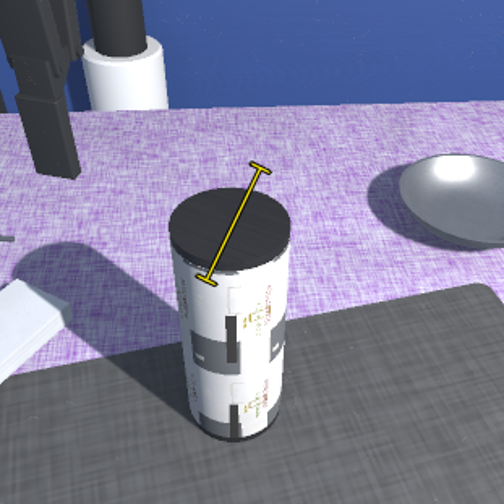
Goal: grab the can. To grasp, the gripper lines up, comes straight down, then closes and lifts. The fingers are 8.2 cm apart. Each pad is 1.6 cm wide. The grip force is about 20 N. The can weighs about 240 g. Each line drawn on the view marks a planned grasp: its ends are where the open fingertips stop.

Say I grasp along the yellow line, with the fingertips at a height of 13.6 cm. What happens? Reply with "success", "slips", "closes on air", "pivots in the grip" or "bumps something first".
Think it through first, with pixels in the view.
Open fingertips: (206, 280) and (260, 168)
Way in: clear.
Between the pads: nothing. They close 0.2 cm short of it.
Answer: closes on air
